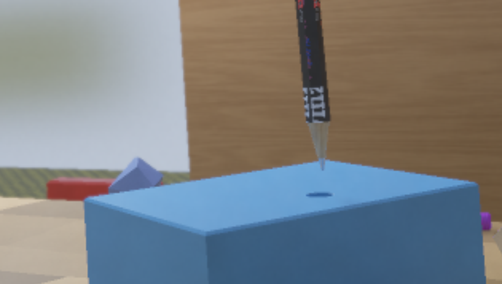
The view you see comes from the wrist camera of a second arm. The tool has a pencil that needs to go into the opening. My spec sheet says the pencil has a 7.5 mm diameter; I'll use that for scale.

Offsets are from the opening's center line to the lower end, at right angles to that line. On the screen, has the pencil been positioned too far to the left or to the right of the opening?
It has been positioned too far to the right.

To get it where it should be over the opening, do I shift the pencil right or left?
left

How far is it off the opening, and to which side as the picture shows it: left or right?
1.4 mm to the right
